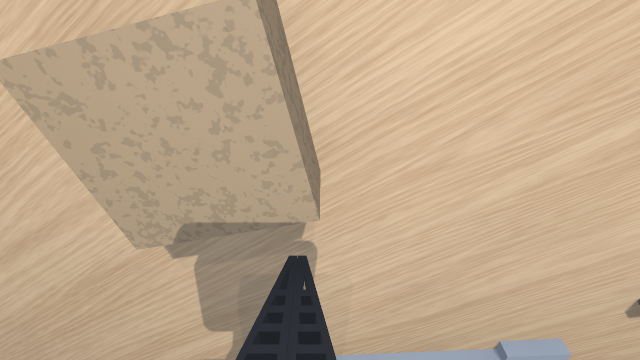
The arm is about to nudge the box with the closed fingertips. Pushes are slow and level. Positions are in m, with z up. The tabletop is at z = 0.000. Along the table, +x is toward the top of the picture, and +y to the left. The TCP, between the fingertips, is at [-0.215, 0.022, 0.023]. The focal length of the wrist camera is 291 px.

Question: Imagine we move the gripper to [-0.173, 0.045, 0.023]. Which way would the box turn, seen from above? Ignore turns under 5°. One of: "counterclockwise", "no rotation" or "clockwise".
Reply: no rotation

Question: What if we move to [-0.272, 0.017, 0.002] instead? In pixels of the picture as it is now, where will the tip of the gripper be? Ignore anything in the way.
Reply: [311, 300]

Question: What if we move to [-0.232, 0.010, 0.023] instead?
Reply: [326, 288]
